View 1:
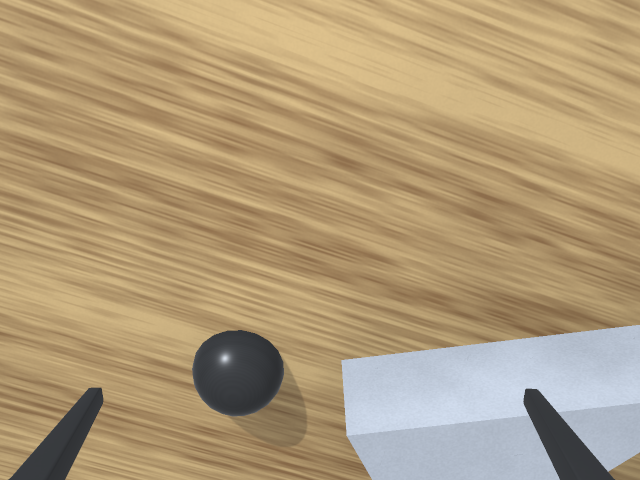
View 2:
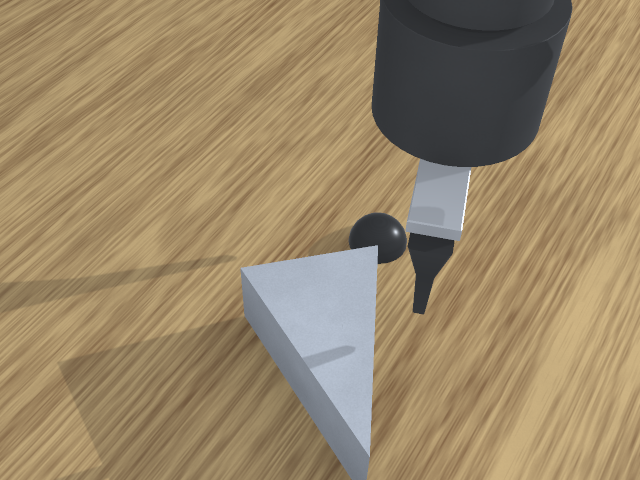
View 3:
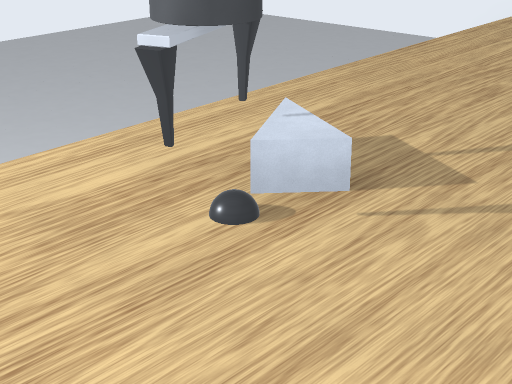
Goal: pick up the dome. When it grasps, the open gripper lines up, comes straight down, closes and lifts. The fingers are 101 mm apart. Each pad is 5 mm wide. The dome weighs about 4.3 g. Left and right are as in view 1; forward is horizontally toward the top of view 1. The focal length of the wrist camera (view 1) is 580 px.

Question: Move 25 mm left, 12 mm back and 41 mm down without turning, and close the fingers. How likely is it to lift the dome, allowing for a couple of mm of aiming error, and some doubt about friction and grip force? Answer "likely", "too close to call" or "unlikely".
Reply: unlikely

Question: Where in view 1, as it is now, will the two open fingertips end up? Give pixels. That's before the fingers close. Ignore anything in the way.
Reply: (72, 342) and (396, 343)

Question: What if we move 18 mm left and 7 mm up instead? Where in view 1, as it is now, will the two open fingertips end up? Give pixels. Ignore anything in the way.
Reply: (13, 413) and (456, 415)

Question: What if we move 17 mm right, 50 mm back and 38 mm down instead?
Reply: (214, 444) and (517, 445)

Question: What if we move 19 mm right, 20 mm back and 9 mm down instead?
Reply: (197, 434) and (575, 435)

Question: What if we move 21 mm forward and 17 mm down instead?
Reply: (113, 283) and (512, 285)
